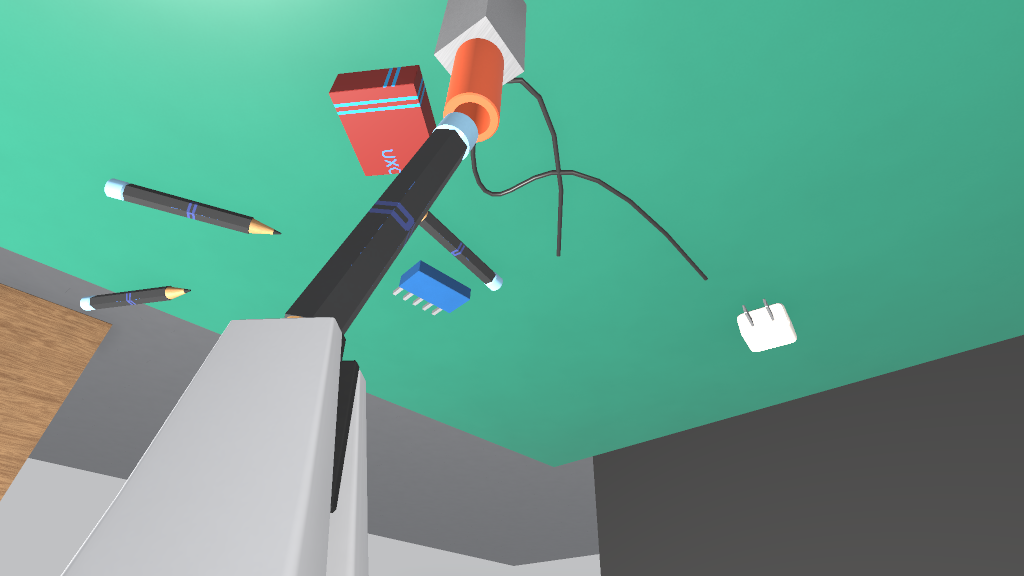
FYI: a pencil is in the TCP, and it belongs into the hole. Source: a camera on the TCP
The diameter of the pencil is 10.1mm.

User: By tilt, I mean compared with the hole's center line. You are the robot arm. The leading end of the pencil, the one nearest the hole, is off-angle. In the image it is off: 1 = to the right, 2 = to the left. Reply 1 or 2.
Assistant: 1

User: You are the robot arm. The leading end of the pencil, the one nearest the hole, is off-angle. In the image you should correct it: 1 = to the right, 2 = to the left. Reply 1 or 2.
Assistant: 2

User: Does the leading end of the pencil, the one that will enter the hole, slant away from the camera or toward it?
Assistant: away

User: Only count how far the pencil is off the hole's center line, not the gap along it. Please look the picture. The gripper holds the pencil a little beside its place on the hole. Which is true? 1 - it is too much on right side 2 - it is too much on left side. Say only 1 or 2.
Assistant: 2

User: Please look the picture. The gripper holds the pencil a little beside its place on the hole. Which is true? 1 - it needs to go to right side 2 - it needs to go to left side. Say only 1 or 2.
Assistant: 1

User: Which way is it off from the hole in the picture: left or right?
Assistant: Left

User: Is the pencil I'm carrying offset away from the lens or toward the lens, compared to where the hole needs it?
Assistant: It's offset toward the lens.

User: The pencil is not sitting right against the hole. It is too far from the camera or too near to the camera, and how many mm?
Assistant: Too near to the camera, by 4.2 mm.

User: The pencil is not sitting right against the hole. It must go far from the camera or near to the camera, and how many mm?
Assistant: Far from the camera, by 4.2 mm.
